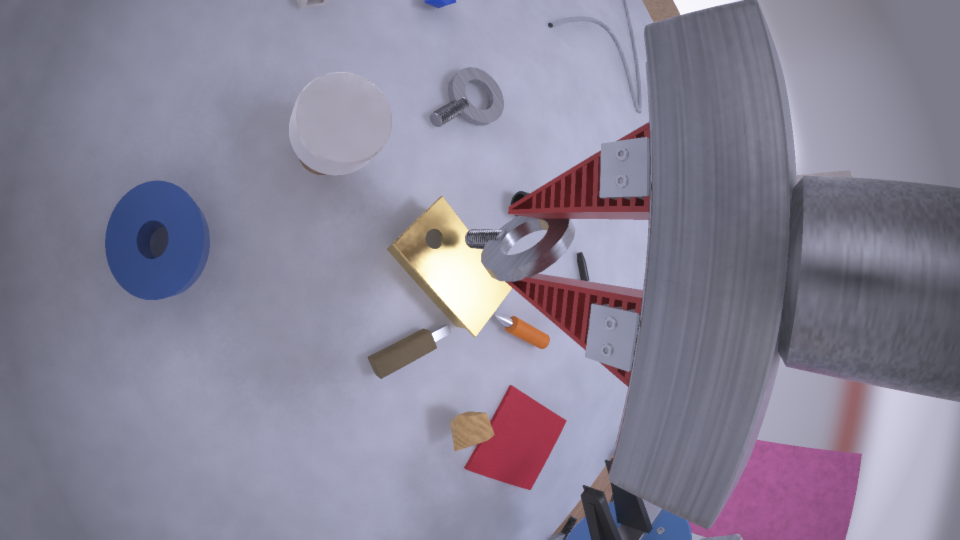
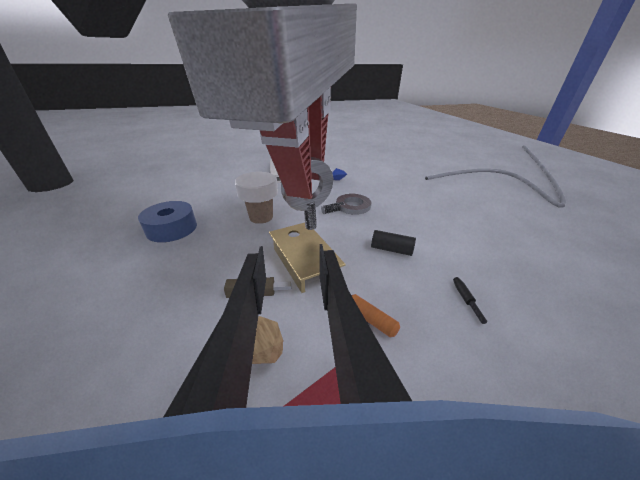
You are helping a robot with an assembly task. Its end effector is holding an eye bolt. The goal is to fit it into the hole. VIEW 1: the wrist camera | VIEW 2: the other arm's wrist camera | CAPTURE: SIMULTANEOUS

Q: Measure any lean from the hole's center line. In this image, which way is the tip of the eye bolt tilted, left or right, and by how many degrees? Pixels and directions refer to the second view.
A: Right, 3.1 degrees

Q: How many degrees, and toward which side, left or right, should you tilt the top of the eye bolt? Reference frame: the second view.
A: 3.1 degrees, right

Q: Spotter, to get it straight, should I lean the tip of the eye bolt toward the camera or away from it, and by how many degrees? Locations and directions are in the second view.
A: Toward the camera, 6.0°

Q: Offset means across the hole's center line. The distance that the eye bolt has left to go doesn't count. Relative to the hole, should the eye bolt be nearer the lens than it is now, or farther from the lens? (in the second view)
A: Farther

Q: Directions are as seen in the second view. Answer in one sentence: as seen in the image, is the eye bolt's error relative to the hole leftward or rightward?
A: Its error is rightward.

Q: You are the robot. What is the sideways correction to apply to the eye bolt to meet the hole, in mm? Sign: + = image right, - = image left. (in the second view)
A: -15.0 mm

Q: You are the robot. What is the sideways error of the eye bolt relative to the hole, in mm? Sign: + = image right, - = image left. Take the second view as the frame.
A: +15.0 mm
